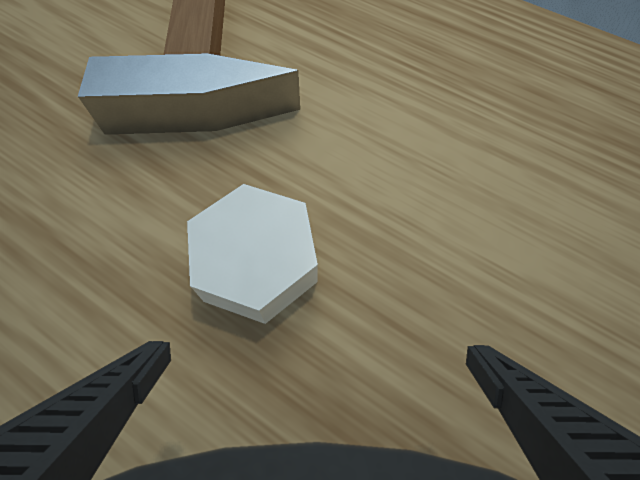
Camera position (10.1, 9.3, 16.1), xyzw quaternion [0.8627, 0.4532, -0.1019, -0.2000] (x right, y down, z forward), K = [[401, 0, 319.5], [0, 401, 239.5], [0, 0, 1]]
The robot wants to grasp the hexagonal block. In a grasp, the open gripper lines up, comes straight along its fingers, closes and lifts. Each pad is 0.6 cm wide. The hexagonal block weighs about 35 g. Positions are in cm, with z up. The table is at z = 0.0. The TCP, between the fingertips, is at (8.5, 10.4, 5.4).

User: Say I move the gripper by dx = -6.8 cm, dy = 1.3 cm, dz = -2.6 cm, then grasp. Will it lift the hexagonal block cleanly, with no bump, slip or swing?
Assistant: No

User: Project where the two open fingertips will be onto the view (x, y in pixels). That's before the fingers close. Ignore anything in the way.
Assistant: (147, 197) and (345, 200)

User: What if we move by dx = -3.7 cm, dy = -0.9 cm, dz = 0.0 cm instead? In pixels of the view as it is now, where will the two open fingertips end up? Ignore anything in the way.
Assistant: (88, 260) and (355, 264)

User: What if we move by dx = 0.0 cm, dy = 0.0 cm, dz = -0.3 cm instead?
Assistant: (174, 353) and (462, 356)

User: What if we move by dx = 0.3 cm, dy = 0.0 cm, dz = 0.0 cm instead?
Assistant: (176, 360) and (474, 364)

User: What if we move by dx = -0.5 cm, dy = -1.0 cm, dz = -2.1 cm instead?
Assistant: (156, 368) and (407, 371)

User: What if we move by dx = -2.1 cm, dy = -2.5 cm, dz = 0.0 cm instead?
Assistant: (49, 337) and (340, 341)

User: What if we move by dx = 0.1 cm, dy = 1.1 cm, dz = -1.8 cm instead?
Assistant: (224, 342) and (475, 345)
